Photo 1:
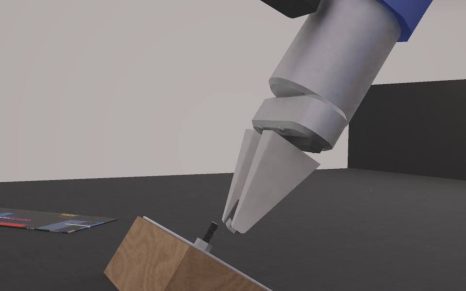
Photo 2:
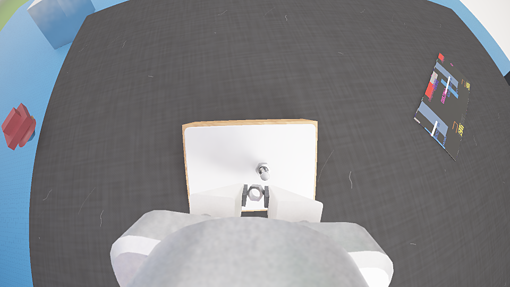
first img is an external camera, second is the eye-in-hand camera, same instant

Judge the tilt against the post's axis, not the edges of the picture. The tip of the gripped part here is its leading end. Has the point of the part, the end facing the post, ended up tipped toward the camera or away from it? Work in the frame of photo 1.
Away from it
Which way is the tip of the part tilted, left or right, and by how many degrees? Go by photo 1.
Left, 7 degrees
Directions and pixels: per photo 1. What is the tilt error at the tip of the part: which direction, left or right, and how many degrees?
Left, 7°
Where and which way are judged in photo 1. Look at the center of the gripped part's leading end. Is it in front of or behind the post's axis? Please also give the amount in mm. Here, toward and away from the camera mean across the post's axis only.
0.8 mm in front
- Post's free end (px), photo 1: [215, 223]
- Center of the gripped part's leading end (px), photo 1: [232, 229]
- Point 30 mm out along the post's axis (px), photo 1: [239, 183]
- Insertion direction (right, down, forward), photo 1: [-0.50, 0.85, -0.19]
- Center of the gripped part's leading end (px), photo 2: [257, 191]
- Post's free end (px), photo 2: [265, 176]
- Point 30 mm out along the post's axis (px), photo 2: [270, 193]
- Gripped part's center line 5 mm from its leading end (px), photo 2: [254, 193]
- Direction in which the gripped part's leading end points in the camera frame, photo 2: [0.31, -0.11, 0.94]
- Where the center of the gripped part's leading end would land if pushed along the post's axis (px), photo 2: [256, 190]
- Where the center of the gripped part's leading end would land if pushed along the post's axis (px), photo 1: [230, 231]
